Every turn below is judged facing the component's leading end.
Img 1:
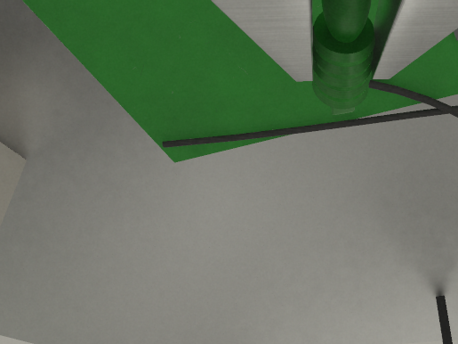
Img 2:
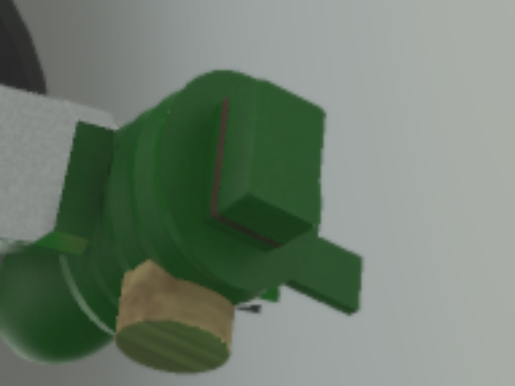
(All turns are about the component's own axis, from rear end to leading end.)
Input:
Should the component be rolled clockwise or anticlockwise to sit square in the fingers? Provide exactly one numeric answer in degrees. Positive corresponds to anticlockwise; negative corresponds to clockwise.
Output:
11.0

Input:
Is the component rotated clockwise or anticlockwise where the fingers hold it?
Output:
clockwise

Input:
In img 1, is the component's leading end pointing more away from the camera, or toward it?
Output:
away

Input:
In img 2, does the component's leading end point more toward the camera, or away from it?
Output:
toward
